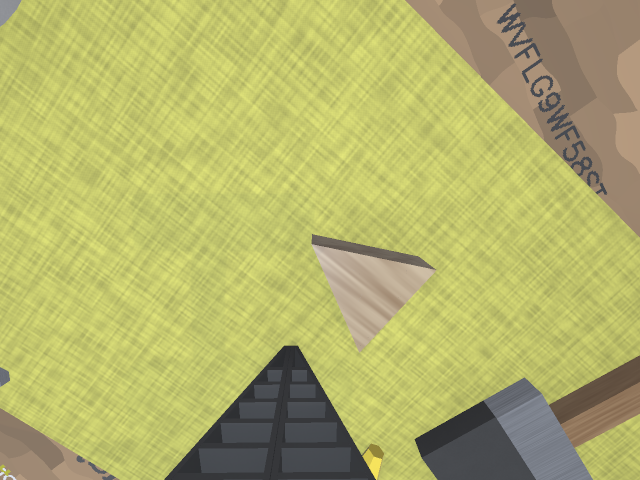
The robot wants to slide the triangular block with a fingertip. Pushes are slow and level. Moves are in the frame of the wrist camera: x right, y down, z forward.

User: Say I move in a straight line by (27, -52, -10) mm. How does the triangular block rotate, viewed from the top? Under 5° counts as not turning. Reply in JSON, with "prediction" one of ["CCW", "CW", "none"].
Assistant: {"prediction": "CW"}

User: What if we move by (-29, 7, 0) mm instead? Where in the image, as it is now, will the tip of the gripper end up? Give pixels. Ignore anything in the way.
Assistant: (234, 372)
